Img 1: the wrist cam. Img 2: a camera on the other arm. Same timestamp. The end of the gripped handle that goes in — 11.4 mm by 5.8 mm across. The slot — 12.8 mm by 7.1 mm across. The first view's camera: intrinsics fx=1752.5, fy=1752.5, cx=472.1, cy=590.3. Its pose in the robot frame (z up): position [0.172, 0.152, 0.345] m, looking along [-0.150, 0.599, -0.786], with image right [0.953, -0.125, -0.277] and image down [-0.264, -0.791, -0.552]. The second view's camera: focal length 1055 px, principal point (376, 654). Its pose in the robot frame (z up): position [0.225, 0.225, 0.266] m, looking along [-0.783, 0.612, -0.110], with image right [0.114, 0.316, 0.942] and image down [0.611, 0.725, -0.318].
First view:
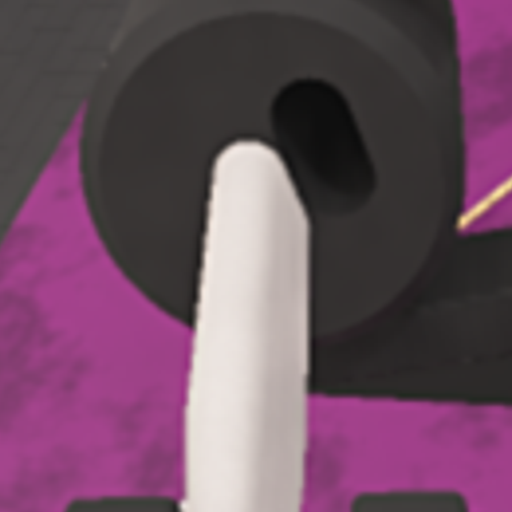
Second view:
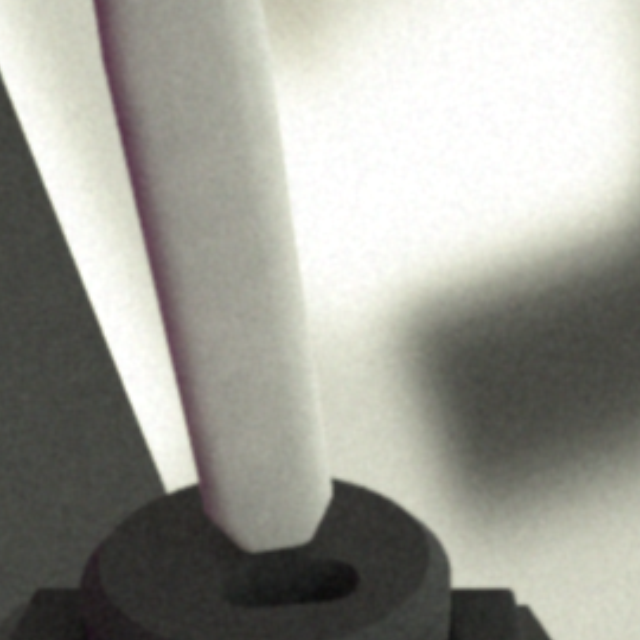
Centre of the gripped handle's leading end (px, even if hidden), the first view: (264, 181)
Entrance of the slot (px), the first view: (323, 148)
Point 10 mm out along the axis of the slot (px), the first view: (318, 192)
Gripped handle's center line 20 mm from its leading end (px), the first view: (256, 301)
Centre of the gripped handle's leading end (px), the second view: (275, 538)
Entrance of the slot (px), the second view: (288, 581)
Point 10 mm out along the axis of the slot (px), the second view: (282, 480)
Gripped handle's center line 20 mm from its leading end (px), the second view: (236, 326)
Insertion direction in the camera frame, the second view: [-0.01, 0.79, 0.61]
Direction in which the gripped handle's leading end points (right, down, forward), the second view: [0.10, 0.78, 0.62]
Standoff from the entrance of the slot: 1.0 mm
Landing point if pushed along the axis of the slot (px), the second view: (276, 548)
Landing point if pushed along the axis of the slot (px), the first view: (265, 177)
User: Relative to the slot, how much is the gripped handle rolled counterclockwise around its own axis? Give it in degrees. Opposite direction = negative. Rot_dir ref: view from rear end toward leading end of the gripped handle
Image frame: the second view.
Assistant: 0
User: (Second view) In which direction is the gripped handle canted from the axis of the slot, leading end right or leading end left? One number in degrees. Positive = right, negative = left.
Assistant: 6
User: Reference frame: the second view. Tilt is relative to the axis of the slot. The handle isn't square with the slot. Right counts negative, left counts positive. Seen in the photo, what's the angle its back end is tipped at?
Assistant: 6°
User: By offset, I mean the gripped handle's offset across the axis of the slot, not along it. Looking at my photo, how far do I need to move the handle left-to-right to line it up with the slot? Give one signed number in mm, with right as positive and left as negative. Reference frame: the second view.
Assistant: +0.9 mm
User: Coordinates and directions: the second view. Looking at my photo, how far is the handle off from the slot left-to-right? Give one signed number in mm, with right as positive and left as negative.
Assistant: -0.9 mm
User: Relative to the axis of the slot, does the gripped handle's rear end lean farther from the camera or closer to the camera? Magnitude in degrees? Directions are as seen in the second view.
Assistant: 0 degrees
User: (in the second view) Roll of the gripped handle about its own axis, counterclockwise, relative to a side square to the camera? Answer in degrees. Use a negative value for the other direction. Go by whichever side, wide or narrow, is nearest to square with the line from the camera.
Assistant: -2
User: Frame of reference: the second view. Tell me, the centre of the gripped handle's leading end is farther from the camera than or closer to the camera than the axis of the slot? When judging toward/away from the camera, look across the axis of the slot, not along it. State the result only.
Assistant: Farther
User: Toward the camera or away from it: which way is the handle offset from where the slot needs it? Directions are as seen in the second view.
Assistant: Away
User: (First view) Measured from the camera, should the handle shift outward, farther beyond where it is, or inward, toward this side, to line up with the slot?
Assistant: Inward
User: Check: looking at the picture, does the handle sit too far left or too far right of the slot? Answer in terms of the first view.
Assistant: Too far left
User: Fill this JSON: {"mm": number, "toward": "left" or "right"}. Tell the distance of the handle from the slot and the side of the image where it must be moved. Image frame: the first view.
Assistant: {"mm": 4.6, "toward": "right"}
